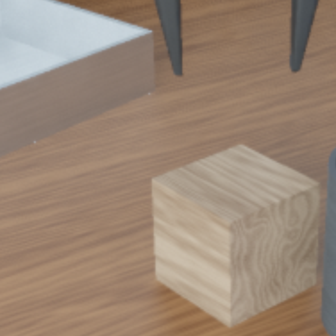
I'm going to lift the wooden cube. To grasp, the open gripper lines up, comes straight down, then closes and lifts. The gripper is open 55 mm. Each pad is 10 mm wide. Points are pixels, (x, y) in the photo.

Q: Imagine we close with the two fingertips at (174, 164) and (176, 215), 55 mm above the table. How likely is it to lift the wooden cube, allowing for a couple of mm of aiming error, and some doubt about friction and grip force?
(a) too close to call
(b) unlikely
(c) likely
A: b
